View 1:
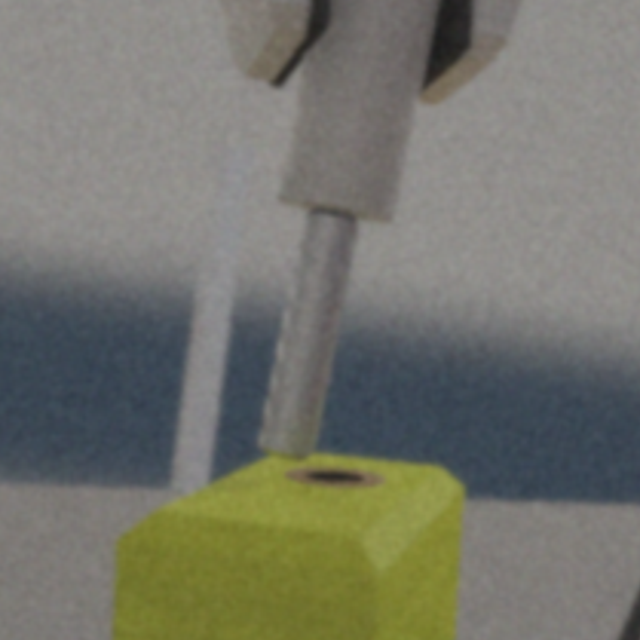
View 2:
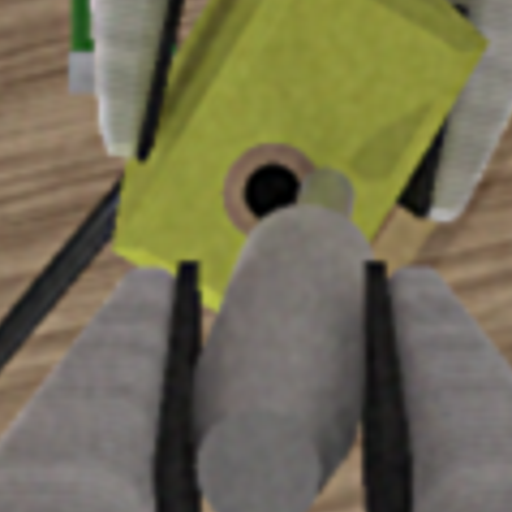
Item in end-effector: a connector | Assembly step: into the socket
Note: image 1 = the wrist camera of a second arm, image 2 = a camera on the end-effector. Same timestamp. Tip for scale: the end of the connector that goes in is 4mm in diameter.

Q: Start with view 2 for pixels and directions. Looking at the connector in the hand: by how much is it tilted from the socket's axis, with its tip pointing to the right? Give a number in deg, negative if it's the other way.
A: 9
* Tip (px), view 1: [284, 456]
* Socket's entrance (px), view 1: [335, 477]
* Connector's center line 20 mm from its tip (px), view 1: [339, 183]
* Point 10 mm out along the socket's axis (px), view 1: [342, 341]
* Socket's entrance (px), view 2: [272, 192]
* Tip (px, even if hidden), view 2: [327, 192]
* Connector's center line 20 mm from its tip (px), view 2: [304, 285]
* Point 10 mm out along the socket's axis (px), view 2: [280, 233]
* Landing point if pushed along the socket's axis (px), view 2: [326, 186]
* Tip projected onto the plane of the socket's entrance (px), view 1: [283, 478]

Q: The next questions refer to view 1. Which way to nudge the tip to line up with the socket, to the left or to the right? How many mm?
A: Right, 3.7 mm

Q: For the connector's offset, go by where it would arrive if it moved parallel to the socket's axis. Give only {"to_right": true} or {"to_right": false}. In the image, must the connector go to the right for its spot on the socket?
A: {"to_right": true}
